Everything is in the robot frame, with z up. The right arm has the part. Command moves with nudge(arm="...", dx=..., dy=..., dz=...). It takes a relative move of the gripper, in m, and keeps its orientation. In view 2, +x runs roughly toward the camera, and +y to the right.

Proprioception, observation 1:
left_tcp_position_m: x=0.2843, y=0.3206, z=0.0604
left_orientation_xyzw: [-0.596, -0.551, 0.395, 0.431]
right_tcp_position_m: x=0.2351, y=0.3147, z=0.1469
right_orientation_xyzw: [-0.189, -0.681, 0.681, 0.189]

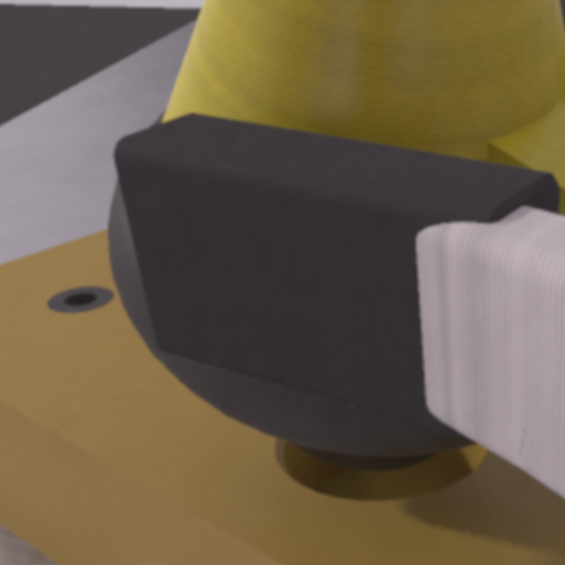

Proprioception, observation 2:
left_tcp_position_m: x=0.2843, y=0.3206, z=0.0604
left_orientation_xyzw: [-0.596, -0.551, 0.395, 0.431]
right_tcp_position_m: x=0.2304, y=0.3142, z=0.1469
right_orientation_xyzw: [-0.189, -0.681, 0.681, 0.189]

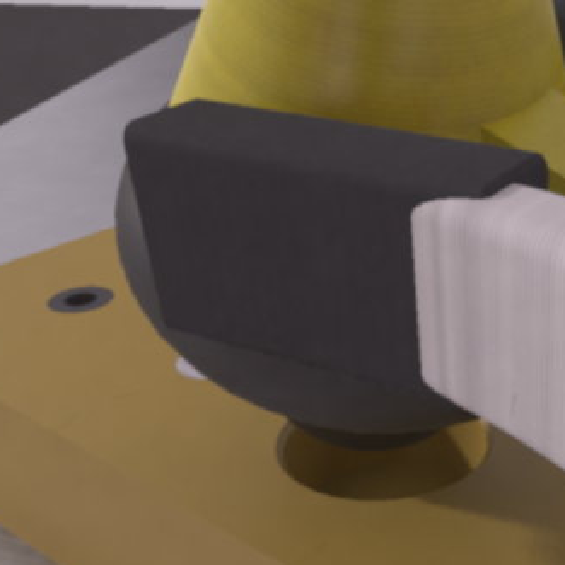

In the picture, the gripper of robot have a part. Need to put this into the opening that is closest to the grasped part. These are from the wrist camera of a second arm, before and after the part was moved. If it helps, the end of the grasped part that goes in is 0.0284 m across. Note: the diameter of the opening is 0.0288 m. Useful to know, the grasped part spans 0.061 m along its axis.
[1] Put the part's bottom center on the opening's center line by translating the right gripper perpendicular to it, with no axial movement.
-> nudge(arm="right", dx=0.0012, dy=0.0017, dz=0.0000)

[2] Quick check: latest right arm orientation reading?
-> [-0.189, -0.681, 0.681, 0.189]

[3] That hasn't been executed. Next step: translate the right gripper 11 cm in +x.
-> nudge(arm="right", dx=0.1100, dy=0.0000, dz=0.0000)
